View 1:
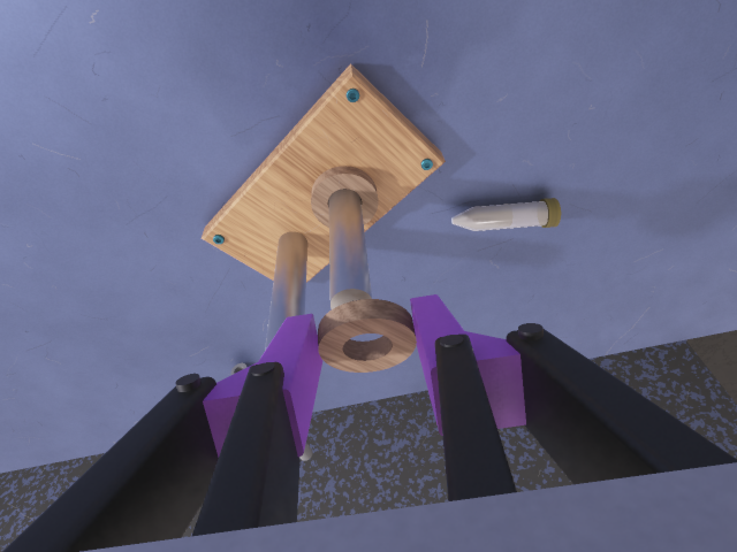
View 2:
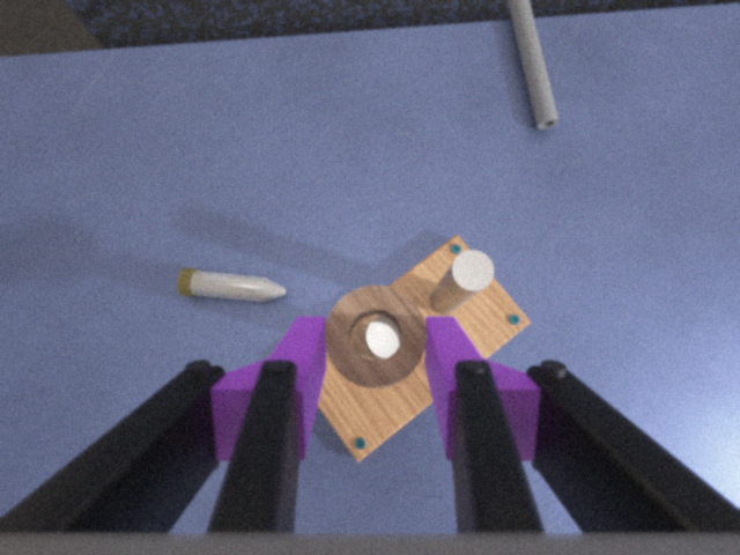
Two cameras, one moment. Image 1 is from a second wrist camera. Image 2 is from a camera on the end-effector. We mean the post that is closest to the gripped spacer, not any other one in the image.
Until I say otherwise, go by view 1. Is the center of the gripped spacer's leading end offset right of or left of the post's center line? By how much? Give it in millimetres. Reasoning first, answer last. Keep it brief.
Leading end at [365, 327], post at [351, 304]
Gap along the axis ≈ 11.6 mm
Pushed straight on, it lands at [363, 298]
Its miss has a component of 11.8 px right
Scale that way ≈ 3.31 px/mm
Offset = 11.8 / 3.31 = 3.6 mm
So: Right, 3.6 mm
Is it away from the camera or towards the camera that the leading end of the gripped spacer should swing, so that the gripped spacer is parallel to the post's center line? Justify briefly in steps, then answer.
If it were straight, the gripped spacer would be seen about 49° from end-on
It's seen about 56° from end-on
Its rear end leans 56 - 49 = 7° away from the camera, so its leading end points towards the camera
So: Away
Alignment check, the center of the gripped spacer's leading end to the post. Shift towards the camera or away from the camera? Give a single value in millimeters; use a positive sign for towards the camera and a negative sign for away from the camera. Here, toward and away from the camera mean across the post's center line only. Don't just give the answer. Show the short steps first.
Leading end at [365, 327], post at [351, 304]
Gap along the axis ≈ 11.6 mm
Pushed straight on, it lands at [363, 298]
Its miss has a component of 4.4 px towards the camera
Scale that way ≈ 2.33 px/mm
Offset = 4.4 / 2.33 = 1.9 mm
So: -1.9
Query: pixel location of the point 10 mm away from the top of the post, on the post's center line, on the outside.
[353, 329]
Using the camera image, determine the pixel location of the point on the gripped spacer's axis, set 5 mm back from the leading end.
[367, 342]
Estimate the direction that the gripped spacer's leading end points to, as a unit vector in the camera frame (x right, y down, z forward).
[-0.08, -0.73, 0.68]
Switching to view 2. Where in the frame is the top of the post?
[388, 336]
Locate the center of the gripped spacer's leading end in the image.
[375, 338]
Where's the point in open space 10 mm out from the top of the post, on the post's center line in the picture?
[388, 333]
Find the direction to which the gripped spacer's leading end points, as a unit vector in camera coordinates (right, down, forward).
[0.00, 0.33, 0.95]
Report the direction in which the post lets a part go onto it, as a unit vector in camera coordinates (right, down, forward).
[0.00, 0.21, 0.98]
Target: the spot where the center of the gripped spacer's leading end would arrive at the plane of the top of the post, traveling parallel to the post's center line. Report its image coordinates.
[375, 341]
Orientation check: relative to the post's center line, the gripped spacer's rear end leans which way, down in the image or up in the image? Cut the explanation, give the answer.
Up
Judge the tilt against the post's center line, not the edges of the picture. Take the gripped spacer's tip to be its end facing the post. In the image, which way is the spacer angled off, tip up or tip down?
Tip down
